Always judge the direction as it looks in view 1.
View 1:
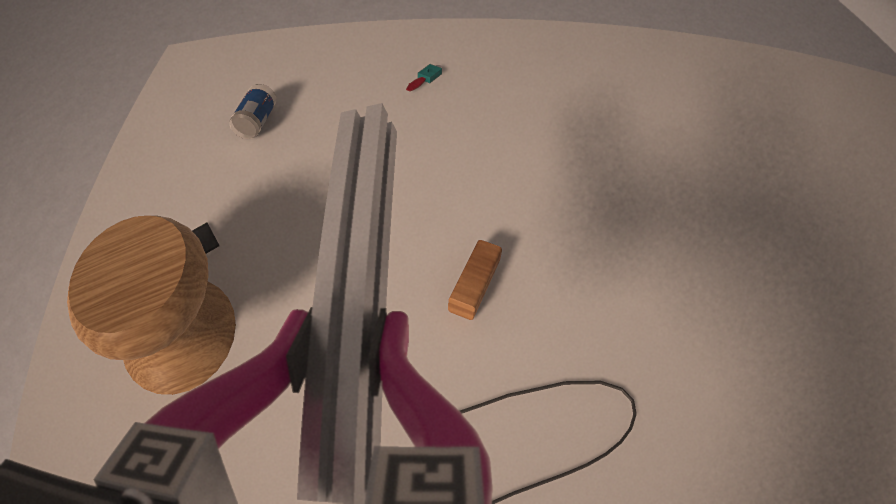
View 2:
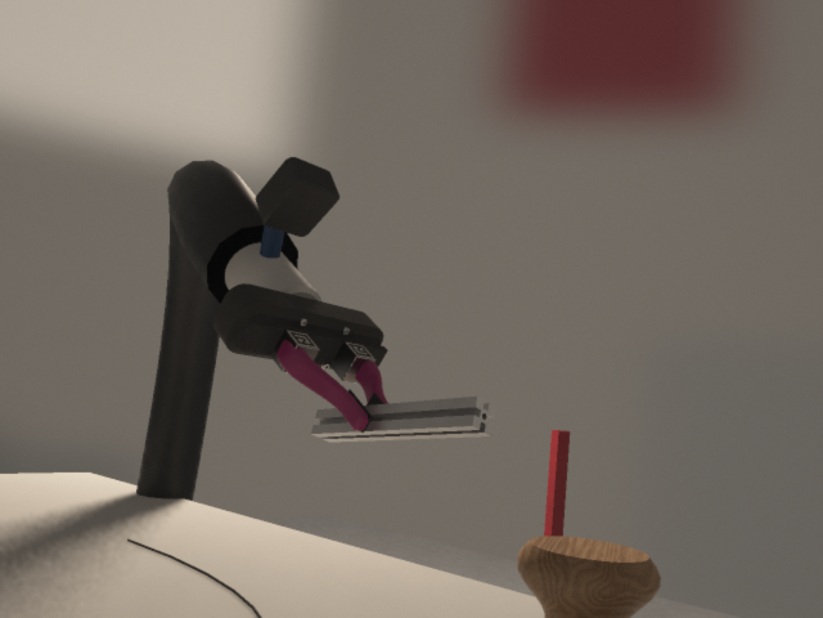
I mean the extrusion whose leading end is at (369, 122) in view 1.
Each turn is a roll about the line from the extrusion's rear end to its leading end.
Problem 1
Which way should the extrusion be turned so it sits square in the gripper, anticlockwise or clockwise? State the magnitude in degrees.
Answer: 15° clockwise
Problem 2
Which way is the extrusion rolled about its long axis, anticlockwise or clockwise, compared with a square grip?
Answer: anticlockwise
